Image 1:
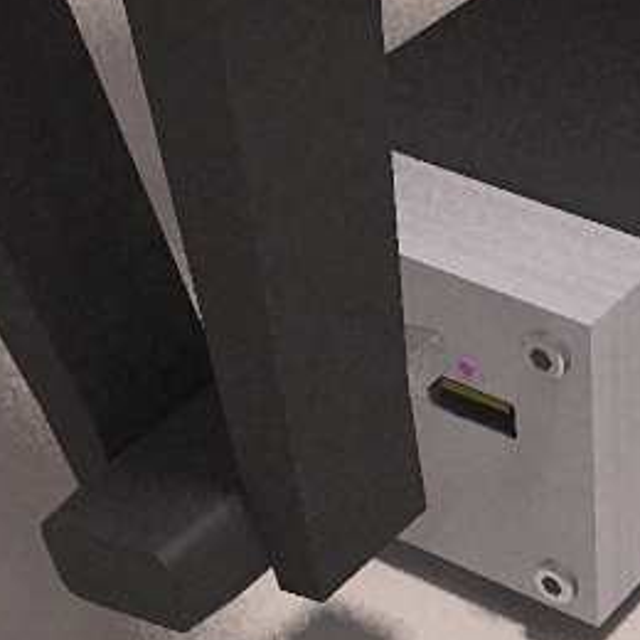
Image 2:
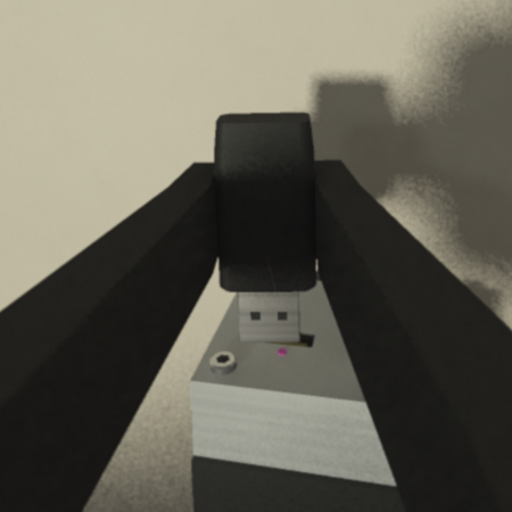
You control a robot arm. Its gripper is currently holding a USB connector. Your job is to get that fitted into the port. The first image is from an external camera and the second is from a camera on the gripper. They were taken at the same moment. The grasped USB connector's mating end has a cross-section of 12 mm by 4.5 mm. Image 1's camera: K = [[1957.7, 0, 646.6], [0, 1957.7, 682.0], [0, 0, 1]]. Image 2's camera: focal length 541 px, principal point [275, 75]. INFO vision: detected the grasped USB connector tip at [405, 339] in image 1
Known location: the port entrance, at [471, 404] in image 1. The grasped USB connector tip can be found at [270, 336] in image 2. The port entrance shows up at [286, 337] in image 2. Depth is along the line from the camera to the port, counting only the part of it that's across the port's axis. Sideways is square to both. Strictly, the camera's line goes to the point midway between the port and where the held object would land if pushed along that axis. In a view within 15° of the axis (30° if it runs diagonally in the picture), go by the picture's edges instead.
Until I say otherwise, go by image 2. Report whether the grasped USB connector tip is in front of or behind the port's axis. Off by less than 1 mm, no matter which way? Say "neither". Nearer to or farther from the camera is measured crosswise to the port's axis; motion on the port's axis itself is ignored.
in front

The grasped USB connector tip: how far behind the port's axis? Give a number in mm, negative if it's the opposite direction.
-15.3

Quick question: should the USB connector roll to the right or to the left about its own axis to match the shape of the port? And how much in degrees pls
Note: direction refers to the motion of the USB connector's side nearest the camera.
10° left
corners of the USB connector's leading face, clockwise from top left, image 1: [357, 312], [444, 330], [453, 367], [367, 348]
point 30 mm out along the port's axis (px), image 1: [306, 549]
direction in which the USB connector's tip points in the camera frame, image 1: [0.54, -0.60, 0.59]
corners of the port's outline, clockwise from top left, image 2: [262, 328], [315, 333], [312, 347], [257, 341]
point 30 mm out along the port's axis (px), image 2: [283, 213]
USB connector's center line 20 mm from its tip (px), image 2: [267, 241]
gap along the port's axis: 10.6 mm
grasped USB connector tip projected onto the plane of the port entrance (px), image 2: [271, 384]
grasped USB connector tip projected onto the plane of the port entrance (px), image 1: [463, 291]

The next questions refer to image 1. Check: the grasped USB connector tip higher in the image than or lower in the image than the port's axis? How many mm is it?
10.2 mm higher

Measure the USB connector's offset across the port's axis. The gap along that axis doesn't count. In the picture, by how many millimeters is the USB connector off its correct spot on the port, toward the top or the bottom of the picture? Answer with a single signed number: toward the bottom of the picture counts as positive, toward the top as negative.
-10.2 mm
